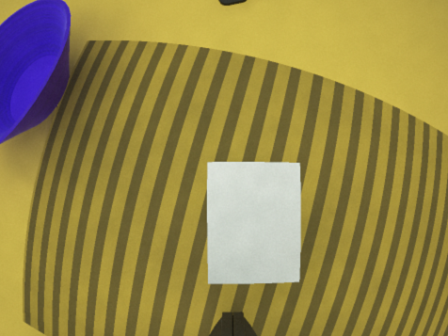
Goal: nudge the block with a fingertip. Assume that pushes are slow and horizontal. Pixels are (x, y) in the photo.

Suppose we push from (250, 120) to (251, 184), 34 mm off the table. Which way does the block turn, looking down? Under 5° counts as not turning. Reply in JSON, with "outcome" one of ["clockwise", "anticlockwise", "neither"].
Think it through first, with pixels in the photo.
In the photo, it goes mostly down.
The center of mass is at (250, 220).
The push's line passes through the center of mass.
Pushing down, through the center of mass, slides it with almost no turn.
Answer: {"outcome": "neither"}
